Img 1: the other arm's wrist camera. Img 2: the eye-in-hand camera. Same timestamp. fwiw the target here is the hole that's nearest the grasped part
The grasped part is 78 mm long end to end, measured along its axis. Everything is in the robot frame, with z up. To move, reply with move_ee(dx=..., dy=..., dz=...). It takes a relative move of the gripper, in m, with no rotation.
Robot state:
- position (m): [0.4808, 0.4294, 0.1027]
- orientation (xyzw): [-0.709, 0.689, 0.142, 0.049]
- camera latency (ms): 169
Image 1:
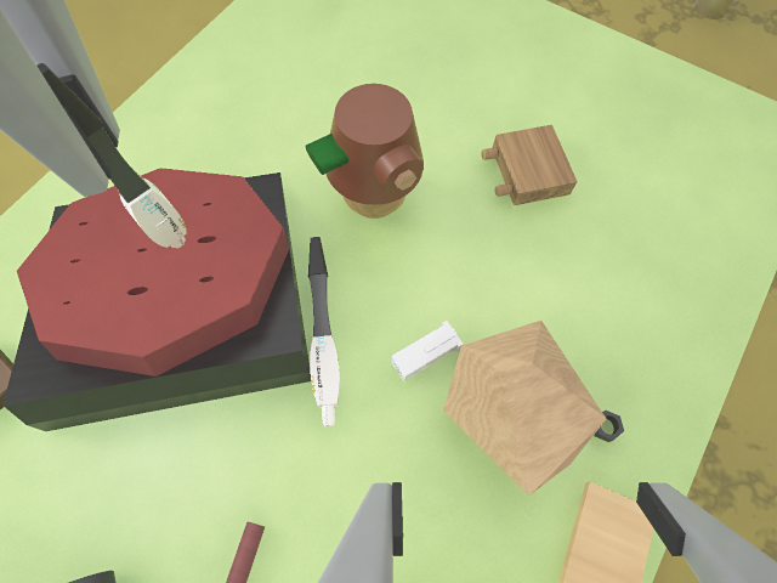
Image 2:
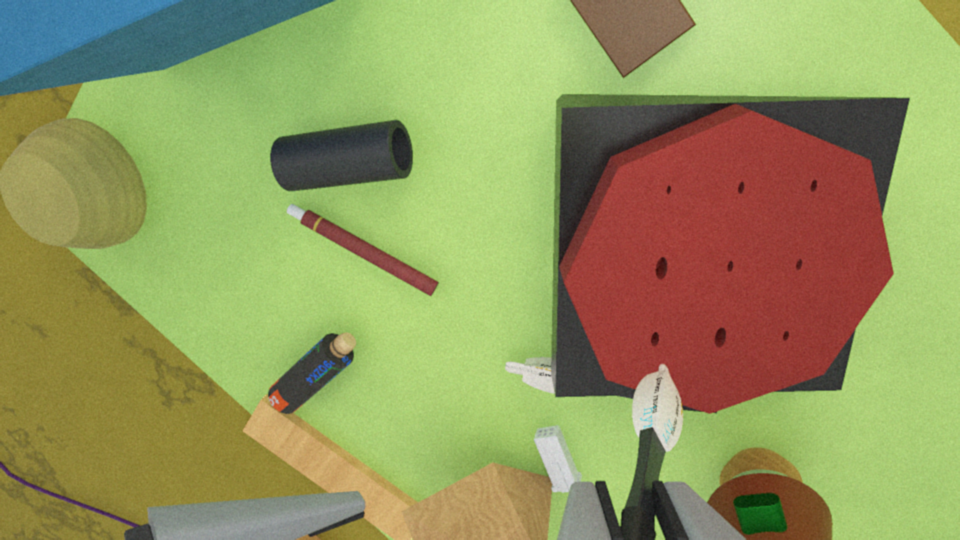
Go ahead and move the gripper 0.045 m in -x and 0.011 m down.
move_ee(dx=-0.0450, dy=0.0000, dz=-0.0110)
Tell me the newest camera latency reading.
169 ms
